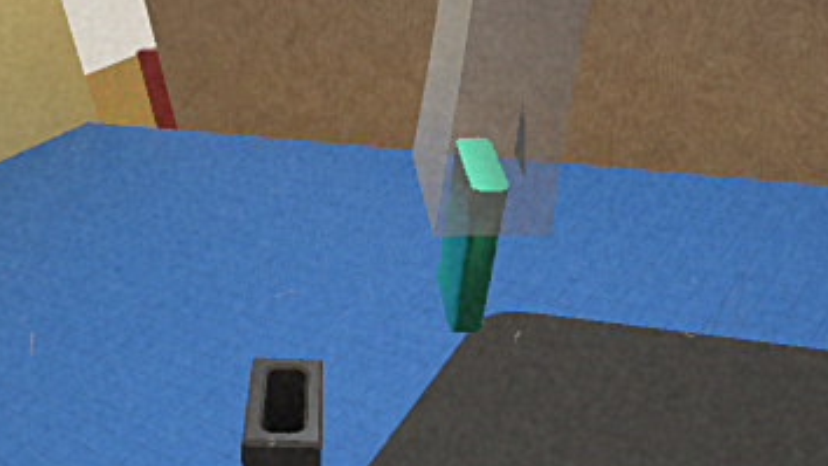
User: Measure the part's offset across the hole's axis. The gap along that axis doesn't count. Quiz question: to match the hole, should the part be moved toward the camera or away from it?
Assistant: Toward it

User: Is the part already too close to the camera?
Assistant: No

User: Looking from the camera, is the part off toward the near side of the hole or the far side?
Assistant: Far side

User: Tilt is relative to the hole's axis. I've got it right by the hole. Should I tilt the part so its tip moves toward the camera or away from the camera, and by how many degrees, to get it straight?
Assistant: Tip toward the camera, 8°

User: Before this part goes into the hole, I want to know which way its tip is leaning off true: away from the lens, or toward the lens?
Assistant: Away from the lens

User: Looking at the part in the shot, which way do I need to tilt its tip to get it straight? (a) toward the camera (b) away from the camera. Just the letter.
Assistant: a

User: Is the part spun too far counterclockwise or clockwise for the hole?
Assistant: Counterclockwise

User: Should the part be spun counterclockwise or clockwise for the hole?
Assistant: Clockwise

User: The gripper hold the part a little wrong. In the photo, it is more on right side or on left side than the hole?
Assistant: Right side

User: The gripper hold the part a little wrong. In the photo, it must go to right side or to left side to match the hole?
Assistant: Left side
